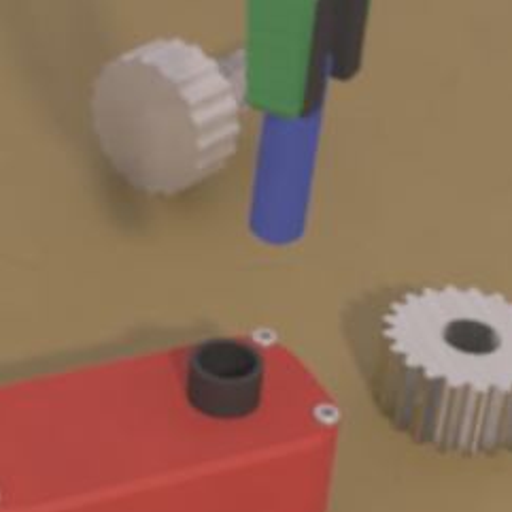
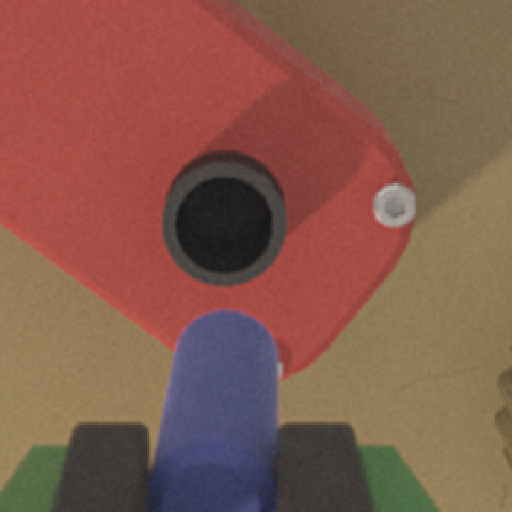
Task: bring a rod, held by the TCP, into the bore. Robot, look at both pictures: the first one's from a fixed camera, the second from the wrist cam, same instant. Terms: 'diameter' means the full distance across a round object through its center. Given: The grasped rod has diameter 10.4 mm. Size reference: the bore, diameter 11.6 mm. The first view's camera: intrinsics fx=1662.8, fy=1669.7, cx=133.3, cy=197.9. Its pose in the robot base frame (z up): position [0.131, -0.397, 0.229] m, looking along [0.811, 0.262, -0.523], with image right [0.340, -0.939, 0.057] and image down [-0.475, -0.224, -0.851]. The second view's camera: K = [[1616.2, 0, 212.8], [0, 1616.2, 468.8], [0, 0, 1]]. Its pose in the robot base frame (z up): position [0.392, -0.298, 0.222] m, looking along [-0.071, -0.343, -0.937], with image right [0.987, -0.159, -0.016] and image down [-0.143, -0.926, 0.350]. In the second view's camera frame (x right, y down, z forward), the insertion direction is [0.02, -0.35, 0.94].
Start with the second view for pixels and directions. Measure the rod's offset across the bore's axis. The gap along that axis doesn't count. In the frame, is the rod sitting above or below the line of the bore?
Below
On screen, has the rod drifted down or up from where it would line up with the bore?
Down
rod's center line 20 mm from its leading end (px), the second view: (219, 426)
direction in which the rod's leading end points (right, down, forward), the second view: [0.04, -0.38, 0.93]
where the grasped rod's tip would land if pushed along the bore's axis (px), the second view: (229, 280)
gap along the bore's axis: 31.6 mm
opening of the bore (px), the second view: (224, 225)
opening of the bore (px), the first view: (227, 360)
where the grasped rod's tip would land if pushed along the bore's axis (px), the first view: (258, 370)
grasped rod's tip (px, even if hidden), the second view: (226, 355)
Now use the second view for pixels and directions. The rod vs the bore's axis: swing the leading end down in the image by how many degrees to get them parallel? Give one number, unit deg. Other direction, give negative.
2
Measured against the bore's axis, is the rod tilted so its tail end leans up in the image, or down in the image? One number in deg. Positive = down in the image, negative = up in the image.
2
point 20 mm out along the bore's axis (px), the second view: (222, 265)
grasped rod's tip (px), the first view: (275, 232)
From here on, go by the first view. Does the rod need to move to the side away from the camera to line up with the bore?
Yes
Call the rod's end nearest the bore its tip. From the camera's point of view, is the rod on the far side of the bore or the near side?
The near side
